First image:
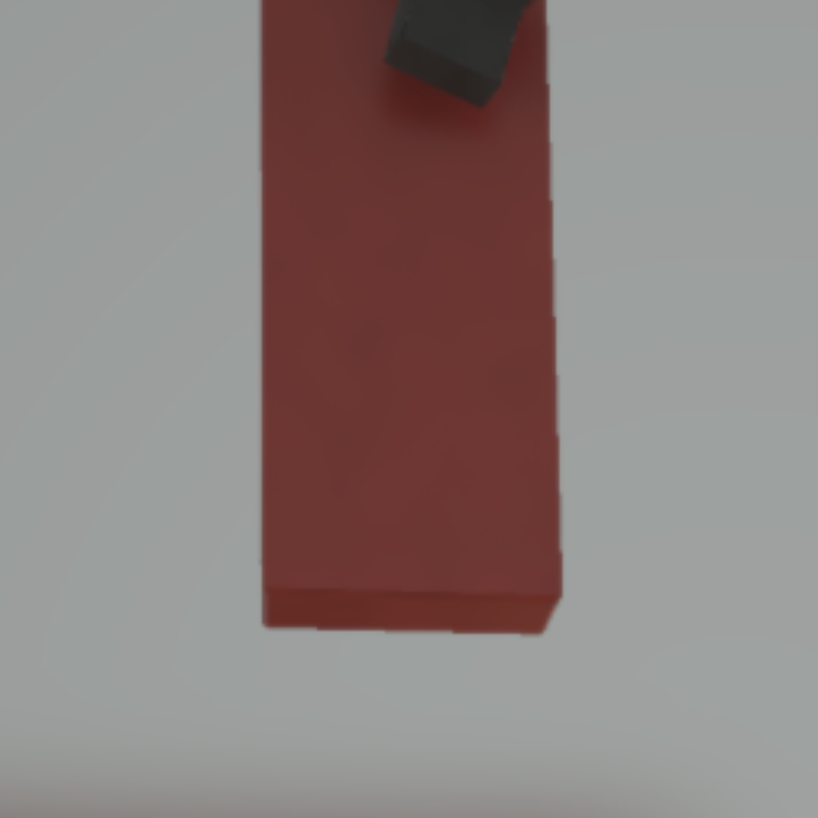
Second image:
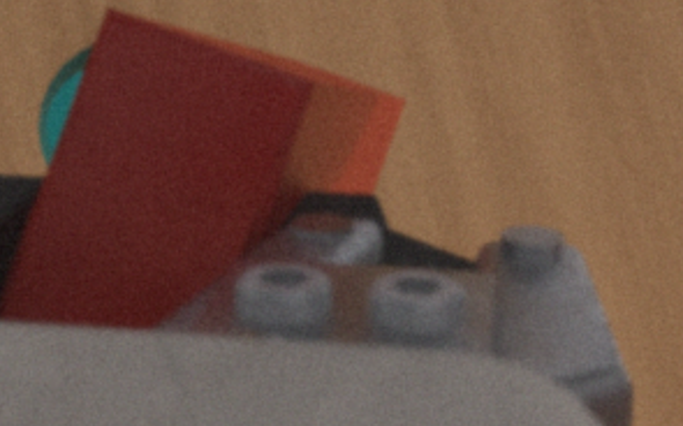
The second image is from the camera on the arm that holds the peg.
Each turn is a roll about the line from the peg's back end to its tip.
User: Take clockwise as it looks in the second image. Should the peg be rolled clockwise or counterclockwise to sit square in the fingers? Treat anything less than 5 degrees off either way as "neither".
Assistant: counterclockwise
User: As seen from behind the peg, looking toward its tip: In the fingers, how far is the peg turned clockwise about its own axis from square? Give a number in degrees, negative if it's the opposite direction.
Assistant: 17
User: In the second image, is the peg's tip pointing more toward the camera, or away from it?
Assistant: away
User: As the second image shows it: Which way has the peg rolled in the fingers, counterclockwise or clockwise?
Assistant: clockwise
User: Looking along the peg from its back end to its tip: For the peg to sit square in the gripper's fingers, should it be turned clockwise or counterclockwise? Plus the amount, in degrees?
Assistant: counterclockwise, 17 degrees
